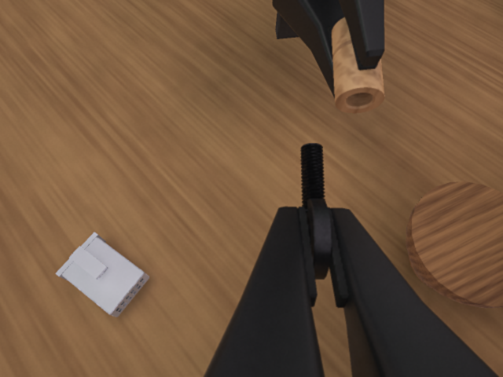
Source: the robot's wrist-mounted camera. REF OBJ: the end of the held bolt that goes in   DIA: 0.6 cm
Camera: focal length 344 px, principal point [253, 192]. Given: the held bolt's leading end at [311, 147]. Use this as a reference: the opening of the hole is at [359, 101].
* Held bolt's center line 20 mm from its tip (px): [314, 220]
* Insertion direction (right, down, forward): [0.03, -0.96, 0.29]
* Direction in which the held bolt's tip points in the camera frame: [0.02, -0.95, 0.30]
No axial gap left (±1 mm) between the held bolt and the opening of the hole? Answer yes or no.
No
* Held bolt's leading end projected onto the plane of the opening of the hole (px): [310, 107]
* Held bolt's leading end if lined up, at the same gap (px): [362, 142]
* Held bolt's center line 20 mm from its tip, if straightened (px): [313, 221]
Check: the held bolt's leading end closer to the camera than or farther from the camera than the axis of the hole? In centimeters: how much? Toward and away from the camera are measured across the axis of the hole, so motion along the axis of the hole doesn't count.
0.06 cm farther
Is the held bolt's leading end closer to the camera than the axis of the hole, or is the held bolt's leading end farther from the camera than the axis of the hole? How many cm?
0.06 cm farther
